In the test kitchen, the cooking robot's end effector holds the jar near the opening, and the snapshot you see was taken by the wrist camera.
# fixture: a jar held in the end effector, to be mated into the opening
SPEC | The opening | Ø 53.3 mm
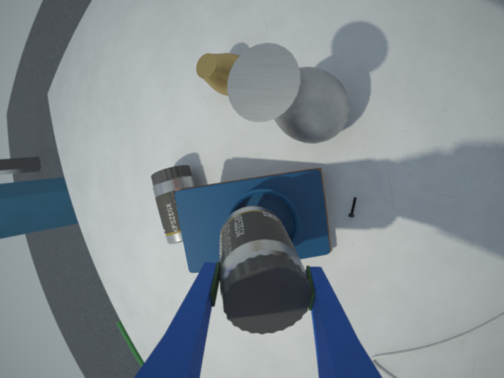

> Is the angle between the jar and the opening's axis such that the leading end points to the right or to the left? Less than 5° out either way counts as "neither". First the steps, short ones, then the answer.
Leading end at (252, 235)
50 mm back along its center line: (260, 271)
If it were straight, that would be at (249, 252)
The difference has a component of 11.1 px to the right
At about 1.66 px/mm, that's 11.1 / 1.66 = 6.7 mm
Its tail end leans asin(6.7 / 50) = 8° that way, so its leading end points to the left
Answer: Left
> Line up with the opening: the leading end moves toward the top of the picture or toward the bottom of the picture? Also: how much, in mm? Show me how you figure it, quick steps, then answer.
Leading end at (252, 235), opening at (263, 227)
Gap along the axis ≈ 8.1 mm
Pushed straight in, it lands at (252, 233)
Its miss has a component of 6.2 px toward the bottom of the picture
Scale that way ≈ 1.23 px/mm
Offset = 6.2 / 1.23 = 5.0 mm
Answer: Up, 5.0 mm
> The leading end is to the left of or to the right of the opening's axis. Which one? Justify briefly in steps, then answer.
Leading end at (252, 235), opening at (263, 227)
Gap along the axis ≈ 8.1 mm
Pushed straight in, it lands at (252, 233)
Its miss has a component of 10.7 px to the left
Scale that way ≈ 1.25 px/mm
Offset = 10.7 / 1.25 = 8.6 mm
Answer: Left
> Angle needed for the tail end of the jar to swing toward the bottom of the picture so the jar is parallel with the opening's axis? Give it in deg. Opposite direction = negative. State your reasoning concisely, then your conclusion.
Leading end at (252, 235)
50 mm back along its center line: (260, 271)
If it were straight, that would be at (249, 252)
The difference has a component of 20.3 px toward the bottom of the picture
At about 1.57 px/mm, that's 20.3 / 1.57 = 12.9 mm
Its tail end leans asin(12.9 / 50) = 15° that way, so its leading end points toward the top of the picture
Answer: -15
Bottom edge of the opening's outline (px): (262, 259)
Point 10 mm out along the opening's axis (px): (263, 229)
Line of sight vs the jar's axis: 27°
